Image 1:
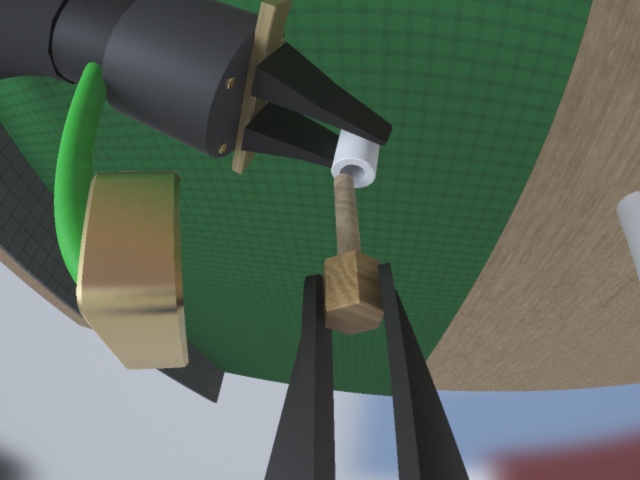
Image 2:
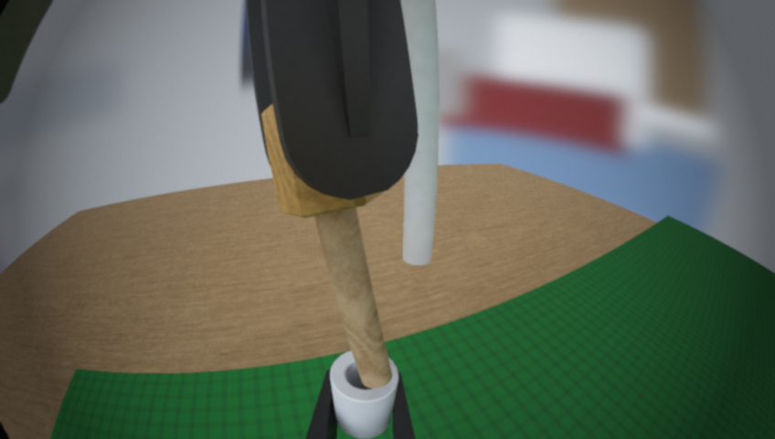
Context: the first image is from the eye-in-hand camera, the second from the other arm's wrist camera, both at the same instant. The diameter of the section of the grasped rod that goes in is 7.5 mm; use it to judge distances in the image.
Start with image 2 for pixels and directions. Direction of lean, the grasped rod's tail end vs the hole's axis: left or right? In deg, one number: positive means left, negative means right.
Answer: 13.4
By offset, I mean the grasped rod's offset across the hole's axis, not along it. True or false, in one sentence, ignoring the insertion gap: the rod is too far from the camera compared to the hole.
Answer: False, it is not too far from the camera.
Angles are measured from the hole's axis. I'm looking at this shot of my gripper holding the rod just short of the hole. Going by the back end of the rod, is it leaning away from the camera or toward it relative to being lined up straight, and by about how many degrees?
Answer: Away from the camera, 8.0°
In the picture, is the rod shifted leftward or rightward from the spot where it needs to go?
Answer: It's shifted rightward.
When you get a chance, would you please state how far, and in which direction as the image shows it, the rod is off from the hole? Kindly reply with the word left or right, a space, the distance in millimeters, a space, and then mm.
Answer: right 3.2 mm
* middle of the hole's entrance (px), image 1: (353, 173)
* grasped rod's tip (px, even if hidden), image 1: (343, 180)
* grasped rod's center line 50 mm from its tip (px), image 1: (351, 288)
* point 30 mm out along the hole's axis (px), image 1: (340, 239)
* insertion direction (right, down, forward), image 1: [0.20, -0.82, 0.53]
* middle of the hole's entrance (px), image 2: (364, 373)
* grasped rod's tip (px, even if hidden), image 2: (377, 377)
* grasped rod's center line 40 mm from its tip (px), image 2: (336, 218)
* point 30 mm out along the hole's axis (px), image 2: (367, 279)
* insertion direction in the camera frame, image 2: [-0.08, 0.91, 0.40]
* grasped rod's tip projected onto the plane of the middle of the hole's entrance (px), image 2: (376, 382)
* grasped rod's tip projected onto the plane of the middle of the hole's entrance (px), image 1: (344, 176)
